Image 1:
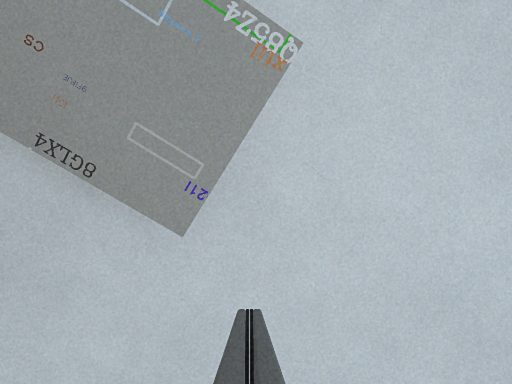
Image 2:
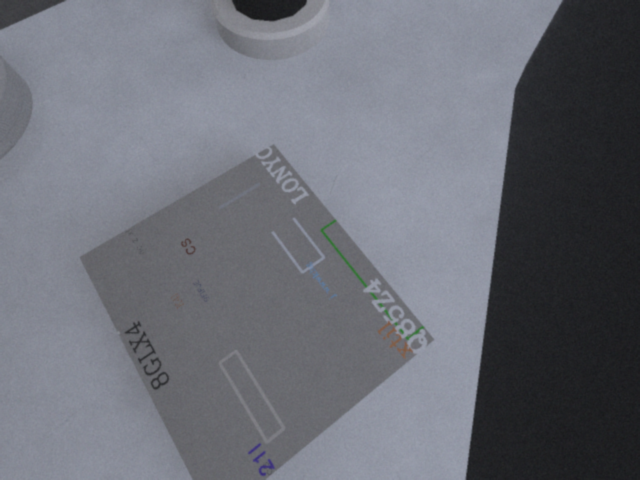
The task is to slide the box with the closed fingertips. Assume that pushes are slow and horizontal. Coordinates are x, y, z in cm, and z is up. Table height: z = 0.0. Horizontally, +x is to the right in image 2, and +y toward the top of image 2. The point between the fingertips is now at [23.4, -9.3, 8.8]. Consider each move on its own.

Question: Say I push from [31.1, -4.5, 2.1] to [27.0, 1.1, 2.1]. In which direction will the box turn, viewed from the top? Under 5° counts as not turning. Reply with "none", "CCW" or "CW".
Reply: CCW

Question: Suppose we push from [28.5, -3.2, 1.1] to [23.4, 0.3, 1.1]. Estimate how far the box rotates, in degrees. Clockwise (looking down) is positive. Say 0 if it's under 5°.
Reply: 0

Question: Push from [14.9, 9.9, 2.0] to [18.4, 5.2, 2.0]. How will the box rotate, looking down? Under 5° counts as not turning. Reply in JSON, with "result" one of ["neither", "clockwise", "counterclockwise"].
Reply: {"result": "neither"}

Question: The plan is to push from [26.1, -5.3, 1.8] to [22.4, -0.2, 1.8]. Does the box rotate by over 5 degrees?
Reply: No.

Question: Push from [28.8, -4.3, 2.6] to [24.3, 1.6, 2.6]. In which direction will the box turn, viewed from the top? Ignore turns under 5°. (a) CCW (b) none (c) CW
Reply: a

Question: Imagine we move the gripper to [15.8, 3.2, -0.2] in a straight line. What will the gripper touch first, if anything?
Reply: The box
